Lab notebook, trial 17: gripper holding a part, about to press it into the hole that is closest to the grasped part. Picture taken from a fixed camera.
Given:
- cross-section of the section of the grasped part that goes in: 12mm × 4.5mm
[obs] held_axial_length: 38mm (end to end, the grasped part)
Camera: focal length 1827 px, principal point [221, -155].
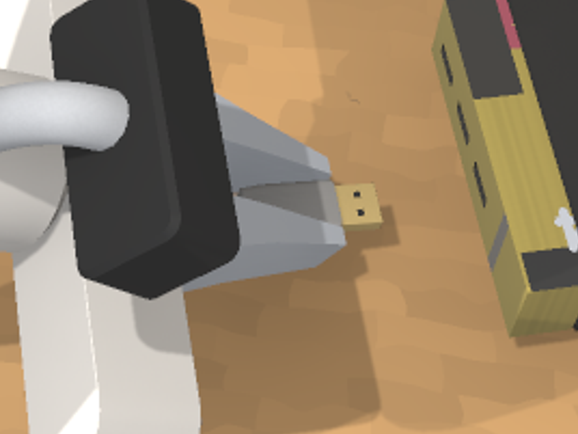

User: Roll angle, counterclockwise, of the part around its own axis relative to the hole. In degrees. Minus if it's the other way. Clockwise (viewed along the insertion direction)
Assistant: -1
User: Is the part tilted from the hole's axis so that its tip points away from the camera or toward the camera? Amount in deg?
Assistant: away, 6°
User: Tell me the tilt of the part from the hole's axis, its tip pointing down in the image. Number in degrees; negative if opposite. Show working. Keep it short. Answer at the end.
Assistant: Tip at [377, 205]
20 mm back along its center line: [306, 211]
If it were straight, that would be at [305, 214]
The difference has a component of 3.6 px up in the image
At about 3.74 px/mm, that's 3.6 / 3.74 = 1.0 mm
Its back end leans asin(1.0 / 20) = 3° that way, so its tip points down in the image
=> +3
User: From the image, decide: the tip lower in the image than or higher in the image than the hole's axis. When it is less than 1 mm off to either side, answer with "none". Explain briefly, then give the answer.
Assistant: Tip at [377, 205], hole at [479, 184]
Gap along the axis ≈ 28.6 mm
Pushed straight in, it lands at [477, 193]
Its miss has a component of 8.2 px down in the image
Scale that way ≈ 3.7 px/mm
Offset = 8.2 / 3.7 = 2.2 mm
=> lower
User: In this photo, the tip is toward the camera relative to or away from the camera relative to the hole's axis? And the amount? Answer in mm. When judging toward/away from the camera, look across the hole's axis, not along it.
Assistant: Unclear from this view: somewhere between 1.0 mm away and 12.0 mm away. I'd look again from closer, or from another side.
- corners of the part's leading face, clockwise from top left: [374, 182], [383, 222], [379, 229], [370, 189]
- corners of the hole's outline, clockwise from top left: [475, 160], [486, 200], [483, 209], [472, 168]
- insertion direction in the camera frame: [0.99, -0.10, 0.13]
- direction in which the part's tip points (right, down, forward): [0.97, -0.03, 0.22]
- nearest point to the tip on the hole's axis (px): [378, 197]
